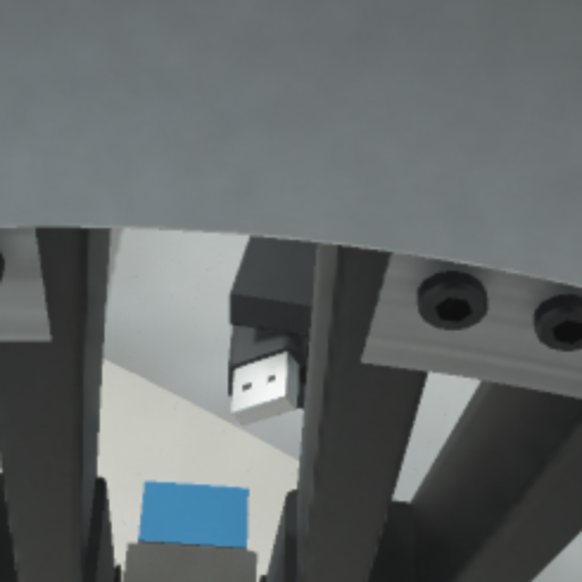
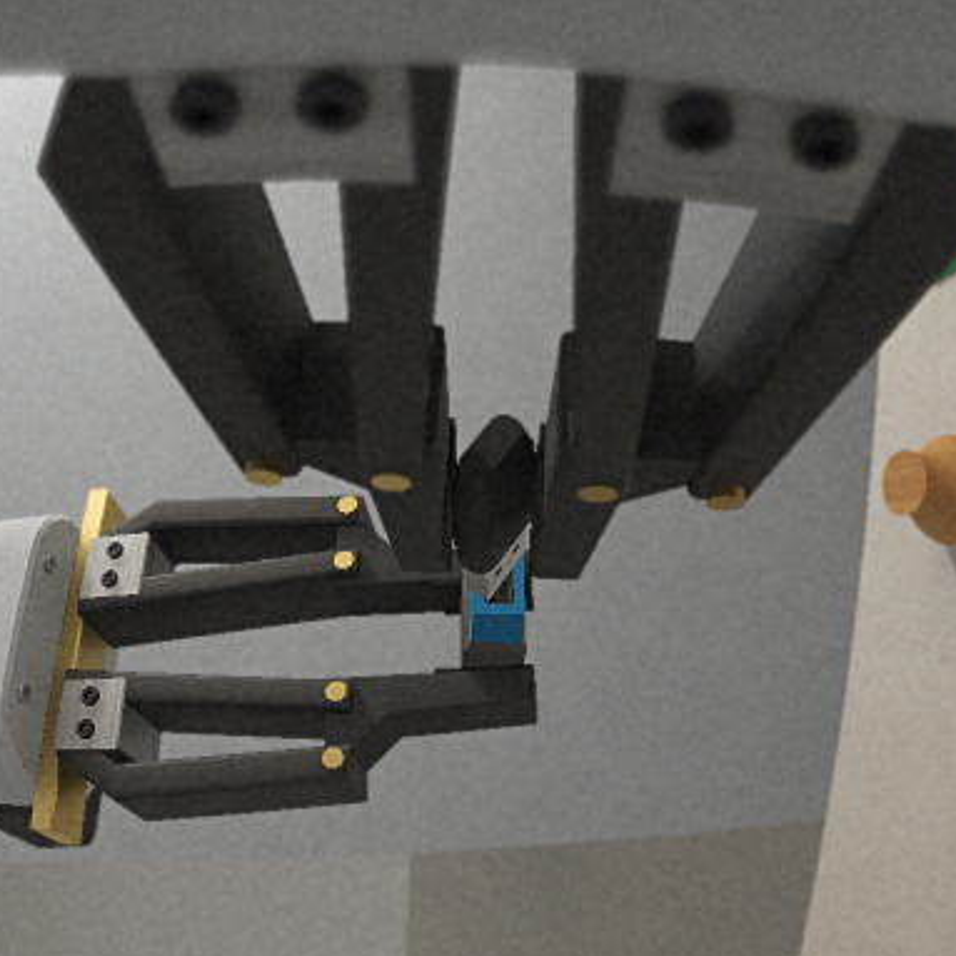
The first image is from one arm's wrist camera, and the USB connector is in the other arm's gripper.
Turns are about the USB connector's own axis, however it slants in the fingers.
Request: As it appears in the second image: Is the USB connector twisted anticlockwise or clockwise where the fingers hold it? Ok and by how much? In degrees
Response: Clockwise, 31.7°

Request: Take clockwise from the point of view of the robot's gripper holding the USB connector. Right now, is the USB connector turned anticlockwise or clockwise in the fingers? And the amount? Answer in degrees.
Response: Clockwise, 31.7°

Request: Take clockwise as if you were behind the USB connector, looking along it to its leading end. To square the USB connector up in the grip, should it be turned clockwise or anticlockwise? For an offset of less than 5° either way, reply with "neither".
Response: Anticlockwise

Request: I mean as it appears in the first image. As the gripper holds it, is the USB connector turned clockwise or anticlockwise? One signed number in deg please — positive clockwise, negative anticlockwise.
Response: -31.7

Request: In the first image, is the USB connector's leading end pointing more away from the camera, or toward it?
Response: Toward
